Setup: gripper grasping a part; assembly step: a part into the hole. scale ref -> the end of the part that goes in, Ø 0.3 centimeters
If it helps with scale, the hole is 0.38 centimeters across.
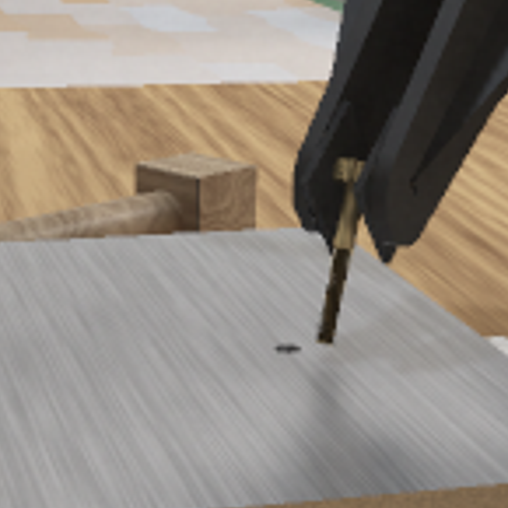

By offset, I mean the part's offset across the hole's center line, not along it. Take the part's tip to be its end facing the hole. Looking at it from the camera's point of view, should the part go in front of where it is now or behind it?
behind
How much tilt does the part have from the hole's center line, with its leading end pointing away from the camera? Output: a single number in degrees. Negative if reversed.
-19.0
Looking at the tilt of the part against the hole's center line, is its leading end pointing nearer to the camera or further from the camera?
Nearer
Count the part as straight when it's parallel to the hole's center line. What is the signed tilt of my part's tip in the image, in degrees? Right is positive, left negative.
-10.5°
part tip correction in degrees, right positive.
10.5
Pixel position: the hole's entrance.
x=287, y=348
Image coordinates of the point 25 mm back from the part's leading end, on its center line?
x=359, y=170
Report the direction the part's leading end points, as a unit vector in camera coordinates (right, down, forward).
[-0.21, 0.97, -0.14]
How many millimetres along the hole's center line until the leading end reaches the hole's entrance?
2 mm
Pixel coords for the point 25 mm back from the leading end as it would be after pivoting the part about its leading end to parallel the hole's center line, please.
x=328, y=168
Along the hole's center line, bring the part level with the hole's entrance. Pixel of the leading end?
x=323, y=358
